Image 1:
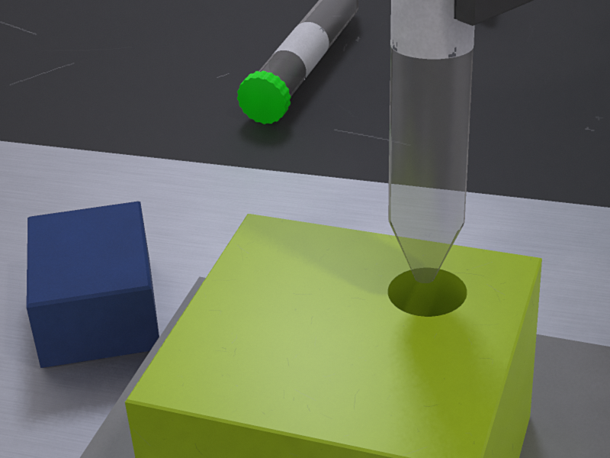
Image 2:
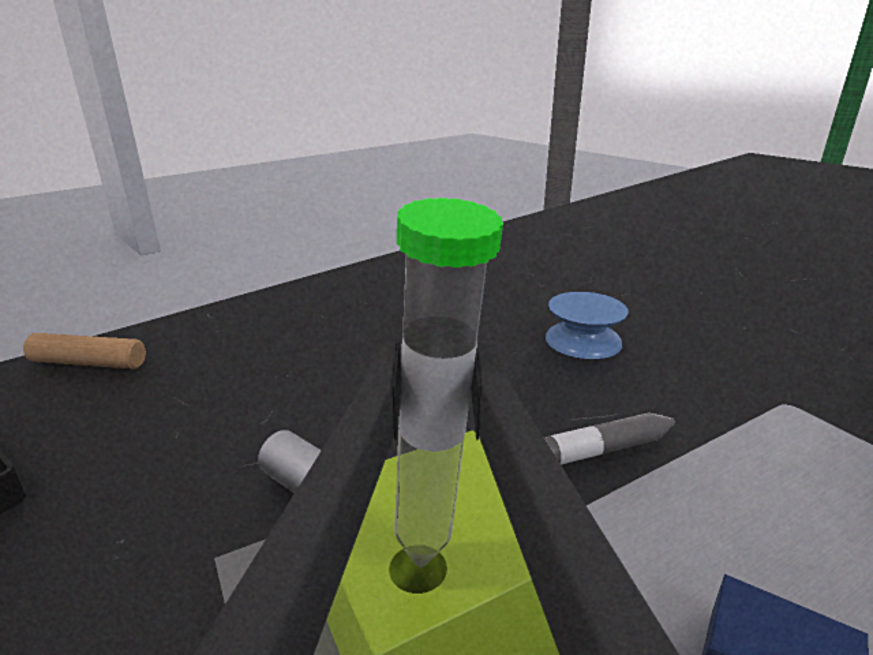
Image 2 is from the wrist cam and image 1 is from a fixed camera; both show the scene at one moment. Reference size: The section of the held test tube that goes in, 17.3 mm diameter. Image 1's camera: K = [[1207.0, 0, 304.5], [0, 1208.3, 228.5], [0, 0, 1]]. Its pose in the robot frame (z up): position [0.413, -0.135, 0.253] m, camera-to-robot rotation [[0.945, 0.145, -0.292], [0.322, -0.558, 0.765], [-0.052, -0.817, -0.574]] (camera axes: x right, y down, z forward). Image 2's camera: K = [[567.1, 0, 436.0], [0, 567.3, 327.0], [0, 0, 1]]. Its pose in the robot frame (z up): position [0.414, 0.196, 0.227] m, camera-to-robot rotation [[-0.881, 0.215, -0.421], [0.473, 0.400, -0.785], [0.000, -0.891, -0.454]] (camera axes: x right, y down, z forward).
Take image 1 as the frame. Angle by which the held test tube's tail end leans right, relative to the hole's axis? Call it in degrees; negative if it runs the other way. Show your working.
Tip at [424, 278]
50 mm back along its center line: [431, 75]
If it were straight, that would be at [425, 88]
The difference has a component of 5.2 px right
At about 4.76 px/mm, that's 5.2 / 4.76 = 1.1 mm
Its tail end leans asin(1.1 / 50) = 1° that way, so its tip points left
Answer: 1
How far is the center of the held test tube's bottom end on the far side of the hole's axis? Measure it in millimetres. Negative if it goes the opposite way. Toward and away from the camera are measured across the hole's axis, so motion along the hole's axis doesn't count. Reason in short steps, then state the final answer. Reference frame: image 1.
Image 1: tip at [424, 278], hole at [427, 291]
Image 2: tip at [420, 560], hole at [418, 568]
Let g be the gap along the axis, d the offset away from image 1's camera, and s the offset to the right in image 1
s ≈ -0.7 mm
In image 1 it looks 3.0 mm out along the axis: 0.79 g + 0.62 d = 3.0
In image 2 it looks 2.1 mm out along the axis: 0.64 g - 0.59 d - 0.49 s = 2.1
Solving: g = 3.3 mm, d = 0.6 mm
Answer: 0.6
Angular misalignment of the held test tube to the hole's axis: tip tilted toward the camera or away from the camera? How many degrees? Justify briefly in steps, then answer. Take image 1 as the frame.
If it were straight, the held test tube would be seen about 52° from end-on
It's seen about 60° from end-on
Its tail end leans 60 - 52 = 8° away from the camera, so its tip points toward the camera
Answer: Toward, 8°
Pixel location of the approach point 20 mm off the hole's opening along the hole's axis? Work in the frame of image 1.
[427, 221]
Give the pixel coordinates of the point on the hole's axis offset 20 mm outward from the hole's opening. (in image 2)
[417, 521]
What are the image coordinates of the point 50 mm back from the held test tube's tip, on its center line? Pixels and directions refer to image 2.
[430, 446]
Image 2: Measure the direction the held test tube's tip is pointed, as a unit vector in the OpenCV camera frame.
[-0.07, 0.83, 0.55]
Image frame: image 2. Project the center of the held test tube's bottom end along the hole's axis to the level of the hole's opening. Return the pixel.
[420, 568]
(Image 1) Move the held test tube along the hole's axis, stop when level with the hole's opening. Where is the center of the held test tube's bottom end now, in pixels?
[424, 289]
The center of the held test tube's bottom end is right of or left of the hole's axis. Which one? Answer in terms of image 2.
Right
